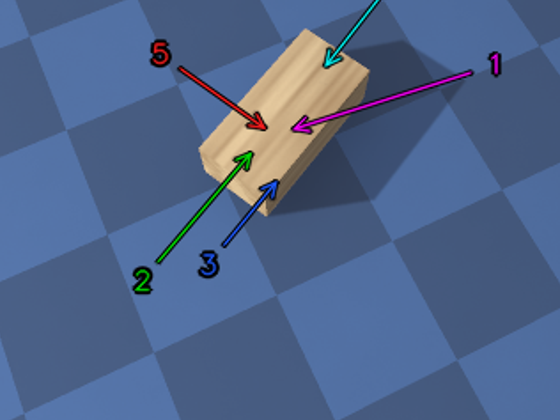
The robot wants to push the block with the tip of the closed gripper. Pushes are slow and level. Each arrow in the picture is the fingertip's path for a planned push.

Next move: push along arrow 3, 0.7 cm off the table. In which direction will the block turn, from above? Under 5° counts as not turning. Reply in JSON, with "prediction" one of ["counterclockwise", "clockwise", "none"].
{"prediction": "counterclockwise"}
